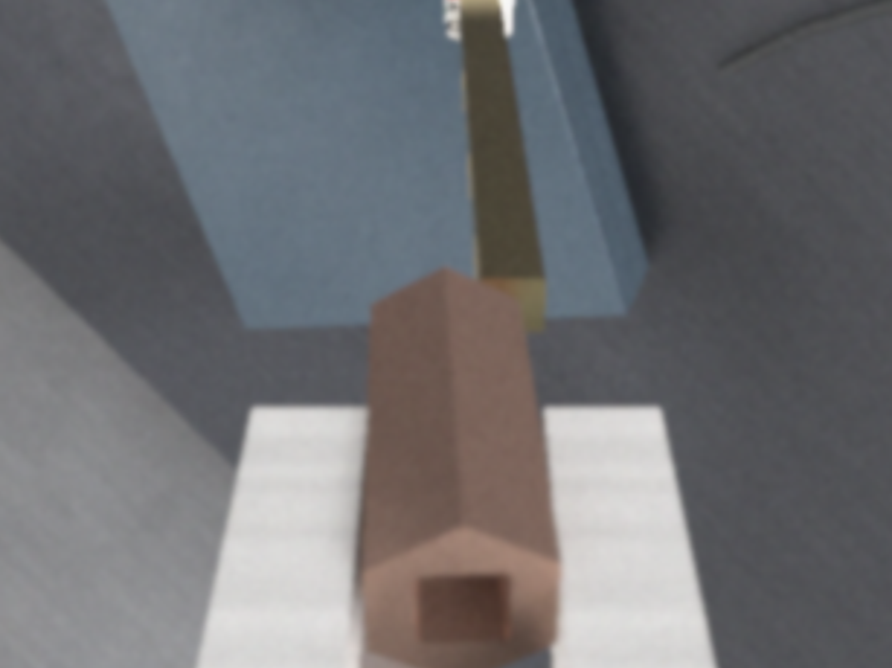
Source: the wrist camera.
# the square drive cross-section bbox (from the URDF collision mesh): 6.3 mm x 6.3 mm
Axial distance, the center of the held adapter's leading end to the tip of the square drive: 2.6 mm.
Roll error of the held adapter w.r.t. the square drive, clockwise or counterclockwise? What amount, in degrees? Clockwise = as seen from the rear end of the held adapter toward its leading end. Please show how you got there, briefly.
Across its leading end, its midline runs from (371, 336) to (517, 331)
Matched to the square drive, that would run from (371, 336) to (517, 331)
So it's rolled about 0°
Final answer: 0°
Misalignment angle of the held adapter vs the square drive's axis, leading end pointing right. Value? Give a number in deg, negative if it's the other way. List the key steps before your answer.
Leading end at (445, 334)
30 mm back along its center line: (463, 608)
If it were straight, that would be at (451, 609)
The difference has a component of 11.2 px right
At about 14.39 px/mm, that's 11.2 / 14.39 = 0.8 mm
Its rear end leans asin(0.8 / 30) = 2° that way, so its leading end points left
Final answer: -2
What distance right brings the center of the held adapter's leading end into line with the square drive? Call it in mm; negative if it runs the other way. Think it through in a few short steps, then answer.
Leading end at (445, 334), square drive at (512, 306)
Gap along the axis ≈ 2.6 mm
Pushed straight on, it lands at (444, 317)
Its miss has a component of 68.3 px left
Scale that way ≈ 10.53 px/mm
Offset = 68.3 / 10.53 = 6.5 mm
Final answer: 6.5
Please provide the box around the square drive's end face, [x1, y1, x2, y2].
[478, 278, 546, 333]
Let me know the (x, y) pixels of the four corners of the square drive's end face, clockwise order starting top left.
(479, 279), (546, 278), (544, 332), (478, 333)
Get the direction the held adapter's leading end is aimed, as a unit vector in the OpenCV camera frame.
[-0.05, -0.44, 0.90]
